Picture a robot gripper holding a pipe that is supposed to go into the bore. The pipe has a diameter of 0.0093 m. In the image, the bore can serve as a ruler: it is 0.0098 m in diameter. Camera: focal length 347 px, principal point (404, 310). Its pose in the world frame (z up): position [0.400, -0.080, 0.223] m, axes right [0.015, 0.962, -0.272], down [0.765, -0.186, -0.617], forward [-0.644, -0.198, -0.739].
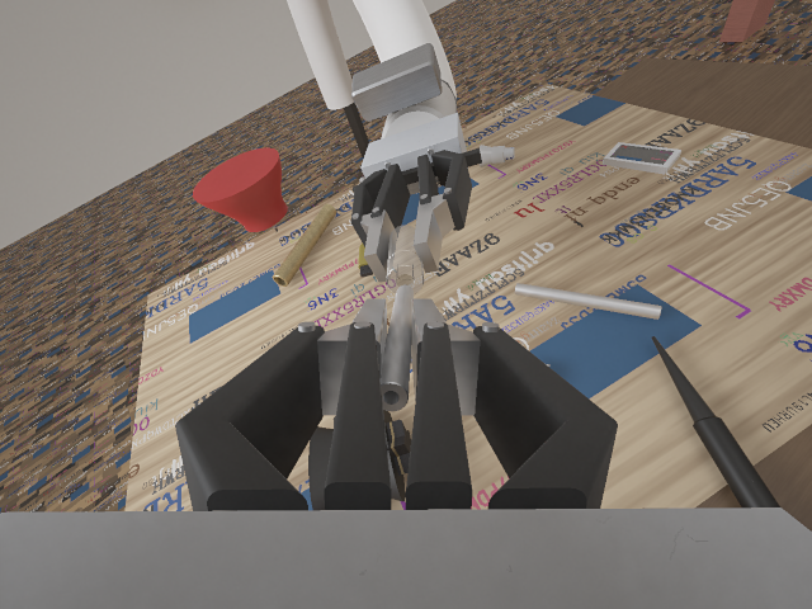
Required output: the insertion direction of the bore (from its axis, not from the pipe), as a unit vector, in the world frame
[-0.98, -0.04, -0.19]
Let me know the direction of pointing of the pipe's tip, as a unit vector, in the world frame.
[-0.86, -0.08, -0.50]
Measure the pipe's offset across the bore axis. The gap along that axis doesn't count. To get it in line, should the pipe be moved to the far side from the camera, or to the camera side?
To the far side from the camera, 1.5 mm.
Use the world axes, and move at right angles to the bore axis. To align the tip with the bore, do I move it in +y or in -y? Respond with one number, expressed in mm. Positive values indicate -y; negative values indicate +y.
0.4
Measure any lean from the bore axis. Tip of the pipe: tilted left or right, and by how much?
Right by 2.3°
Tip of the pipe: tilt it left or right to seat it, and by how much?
Left by 2.3°
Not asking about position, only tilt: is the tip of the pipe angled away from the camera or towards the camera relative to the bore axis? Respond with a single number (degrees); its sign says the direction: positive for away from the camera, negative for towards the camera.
19.3
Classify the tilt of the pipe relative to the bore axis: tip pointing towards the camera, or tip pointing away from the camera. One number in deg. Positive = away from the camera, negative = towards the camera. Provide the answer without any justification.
19.3
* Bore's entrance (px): (405, 281)
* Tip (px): (405, 293)
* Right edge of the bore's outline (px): (414, 281)
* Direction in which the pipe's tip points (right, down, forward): [0.04, -0.34, 0.94]
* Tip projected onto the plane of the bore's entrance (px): (405, 279)
